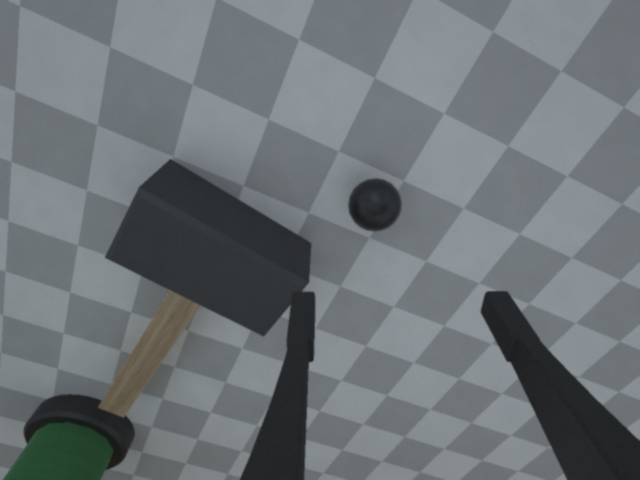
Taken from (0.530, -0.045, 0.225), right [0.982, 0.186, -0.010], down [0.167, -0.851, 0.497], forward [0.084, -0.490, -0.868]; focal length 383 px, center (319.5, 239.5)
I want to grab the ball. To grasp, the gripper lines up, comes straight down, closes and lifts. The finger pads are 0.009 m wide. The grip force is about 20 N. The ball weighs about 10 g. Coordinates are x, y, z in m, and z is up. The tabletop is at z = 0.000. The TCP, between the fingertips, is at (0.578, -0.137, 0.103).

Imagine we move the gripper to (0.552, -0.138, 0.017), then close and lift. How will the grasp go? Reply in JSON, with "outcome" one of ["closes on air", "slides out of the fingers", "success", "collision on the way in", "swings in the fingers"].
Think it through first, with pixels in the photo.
Open fingertips: (275, 204) and (388, 204)
Their height above the table: 0.017 m
Way in: a finger hits the ball at (392, 214).
Answer: {"outcome": "collision on the way in"}

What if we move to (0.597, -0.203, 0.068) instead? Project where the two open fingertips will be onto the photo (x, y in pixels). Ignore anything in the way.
(327, 359) and (445, 359)
